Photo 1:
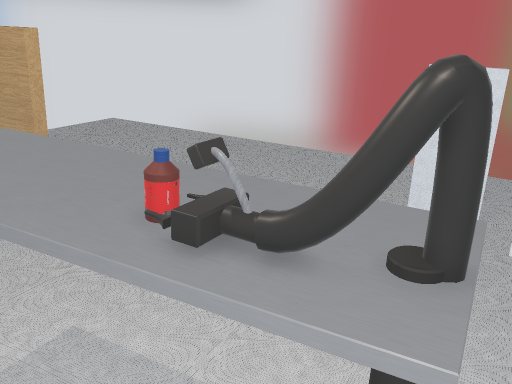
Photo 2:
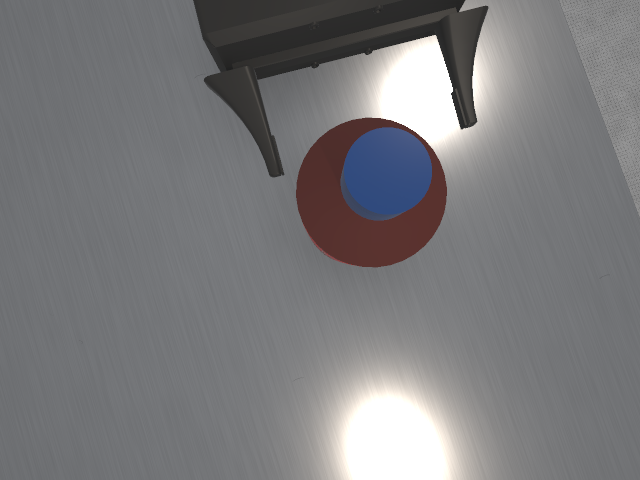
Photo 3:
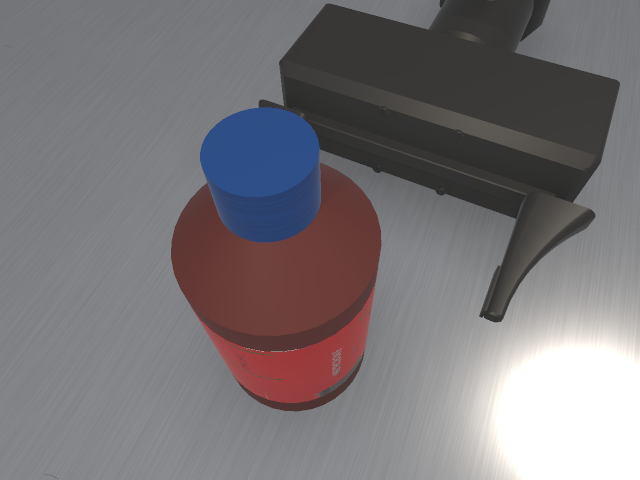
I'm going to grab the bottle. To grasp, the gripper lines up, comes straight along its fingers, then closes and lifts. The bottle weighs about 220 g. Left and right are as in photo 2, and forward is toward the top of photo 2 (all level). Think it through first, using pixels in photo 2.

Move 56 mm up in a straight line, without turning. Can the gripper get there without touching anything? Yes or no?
Path of the gripper's tip: [373, 150] to [393, 111]
Height above the table: 38 mm to 94 mm
Nothing is in the way.
Answer: Yes
